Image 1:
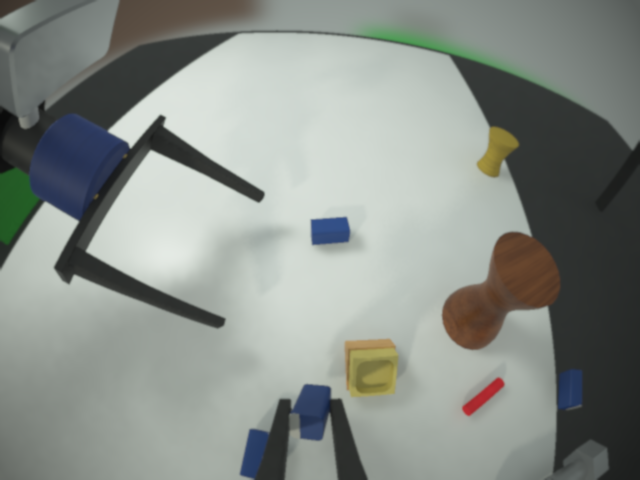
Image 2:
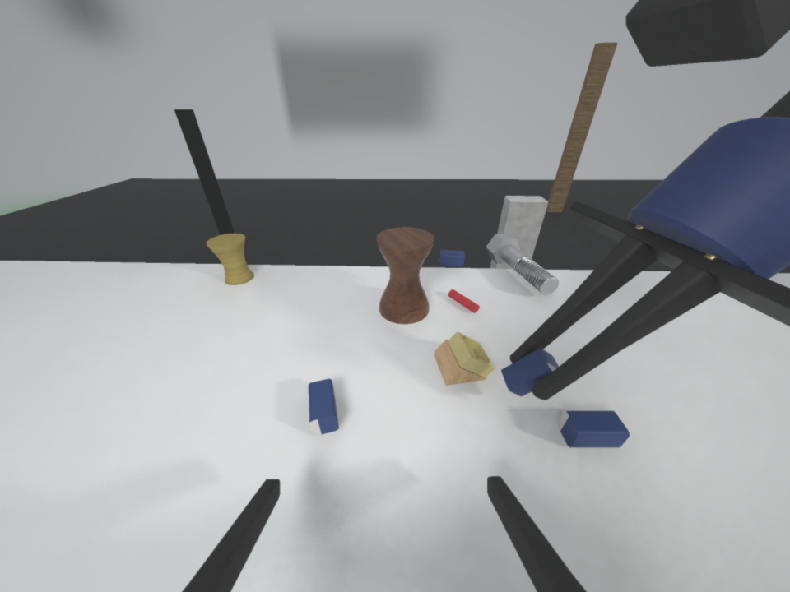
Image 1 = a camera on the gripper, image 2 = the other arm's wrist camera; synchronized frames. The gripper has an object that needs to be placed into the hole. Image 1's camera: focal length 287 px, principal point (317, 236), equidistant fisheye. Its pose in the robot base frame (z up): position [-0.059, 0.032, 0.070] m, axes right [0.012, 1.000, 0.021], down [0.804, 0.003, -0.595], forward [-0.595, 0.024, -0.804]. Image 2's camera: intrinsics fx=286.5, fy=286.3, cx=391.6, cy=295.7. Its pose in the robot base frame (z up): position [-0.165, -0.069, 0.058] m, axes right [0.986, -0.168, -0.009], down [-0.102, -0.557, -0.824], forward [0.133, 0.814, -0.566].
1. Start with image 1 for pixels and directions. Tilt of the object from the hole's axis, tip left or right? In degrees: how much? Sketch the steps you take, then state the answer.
Tip at (317, 396)
20 mm back along its center line: (309, 417)
If it were straight, that would be at (318, 417)
The difference has a component of 8.4 px left
At about 2.08 px/mm, that's 8.4 / 2.08 = 4.0 mm
Its rear end leans asin(4.0 / 20) = 12° that way, so its tip points right
Answer: 12° right
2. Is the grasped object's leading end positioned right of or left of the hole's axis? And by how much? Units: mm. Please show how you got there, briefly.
Tip at (317, 396), hole at (374, 377)
Gap along the axis ≈ 6.0 mm
Pushed straight in, it lands at (316, 390)
Its miss has a component of 59.9 px left
Scale that way ≈ 1.8 px/mm
Offset = 59.9 / 1.8 = 33.3 mm
Answer: 33.3 mm left
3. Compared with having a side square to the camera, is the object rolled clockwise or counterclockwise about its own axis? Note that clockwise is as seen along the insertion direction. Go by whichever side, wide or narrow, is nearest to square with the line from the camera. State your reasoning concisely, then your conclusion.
Across its tip, its midline runs from (302, 394) to (331, 397)
Square to the camera, that would run from (303, 391) to (331, 400)
So it's rolled about 15° counterclockwise
Answer: counterclockwise
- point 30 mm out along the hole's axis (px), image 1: (388, 405)
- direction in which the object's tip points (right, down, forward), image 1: [0.18, -0.03, 0.98]
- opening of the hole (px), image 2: (476, 349)
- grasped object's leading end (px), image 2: (511, 382)
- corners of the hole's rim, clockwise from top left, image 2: (460, 334), (479, 343), (492, 364), (472, 355)
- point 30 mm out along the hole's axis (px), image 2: (506, 320)
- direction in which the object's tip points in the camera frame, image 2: [-0.63, 0.58, 0.52]
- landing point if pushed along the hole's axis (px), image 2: (504, 388)
